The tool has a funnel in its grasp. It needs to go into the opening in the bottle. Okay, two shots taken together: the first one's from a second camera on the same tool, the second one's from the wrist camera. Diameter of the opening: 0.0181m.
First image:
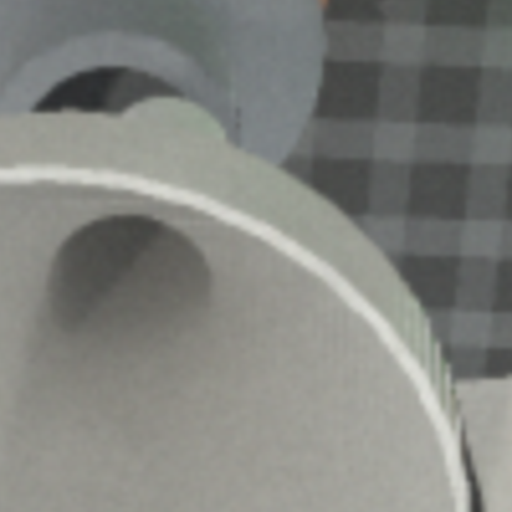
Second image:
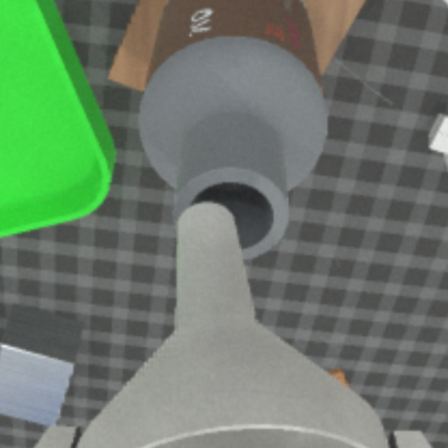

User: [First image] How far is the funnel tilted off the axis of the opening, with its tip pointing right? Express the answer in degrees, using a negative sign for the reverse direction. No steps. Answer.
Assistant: 6
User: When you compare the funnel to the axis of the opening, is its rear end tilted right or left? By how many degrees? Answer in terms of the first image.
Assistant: 6 degrees left
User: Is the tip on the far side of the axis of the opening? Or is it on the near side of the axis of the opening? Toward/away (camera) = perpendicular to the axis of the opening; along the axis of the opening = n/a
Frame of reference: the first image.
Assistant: near side
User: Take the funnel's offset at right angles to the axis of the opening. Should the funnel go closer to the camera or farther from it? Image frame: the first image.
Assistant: Farther
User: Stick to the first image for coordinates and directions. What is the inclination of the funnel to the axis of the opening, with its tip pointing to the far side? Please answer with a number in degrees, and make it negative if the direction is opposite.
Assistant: 0
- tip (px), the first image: (167, 158)
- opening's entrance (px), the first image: (113, 157)
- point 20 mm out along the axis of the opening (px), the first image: (110, 234)
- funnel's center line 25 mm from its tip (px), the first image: (140, 257)
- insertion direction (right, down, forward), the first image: [0.04, -0.22, 0.98]
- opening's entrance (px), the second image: (230, 217)
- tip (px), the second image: (206, 225)
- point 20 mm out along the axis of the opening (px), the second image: (229, 279)
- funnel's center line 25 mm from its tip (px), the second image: (214, 307)
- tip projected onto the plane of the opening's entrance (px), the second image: (206, 218)
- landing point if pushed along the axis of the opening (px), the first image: (166, 149)
